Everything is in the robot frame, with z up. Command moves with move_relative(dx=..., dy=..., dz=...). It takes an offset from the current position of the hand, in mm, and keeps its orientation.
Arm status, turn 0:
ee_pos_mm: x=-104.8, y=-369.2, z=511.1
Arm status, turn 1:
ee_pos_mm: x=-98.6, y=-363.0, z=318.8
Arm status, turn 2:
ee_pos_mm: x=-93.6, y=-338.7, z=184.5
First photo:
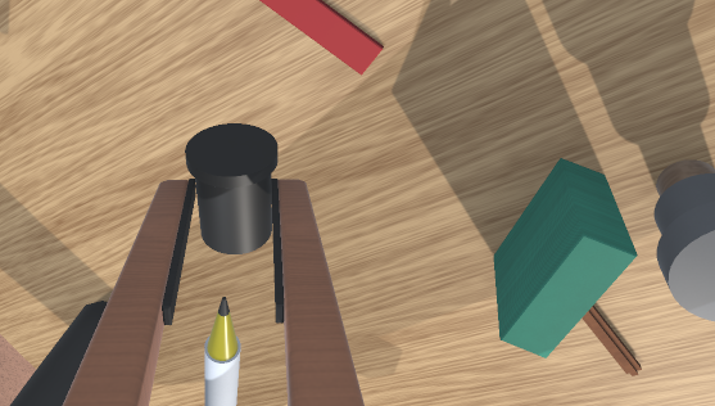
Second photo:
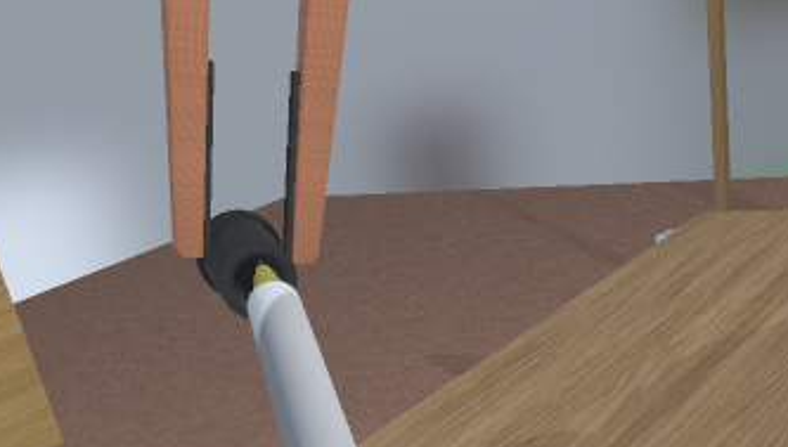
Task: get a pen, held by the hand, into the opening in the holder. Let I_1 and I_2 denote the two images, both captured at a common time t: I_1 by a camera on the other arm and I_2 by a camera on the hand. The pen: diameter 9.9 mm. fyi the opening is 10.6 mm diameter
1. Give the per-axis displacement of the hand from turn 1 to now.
x=5.0, y=24.3, z=-134.3
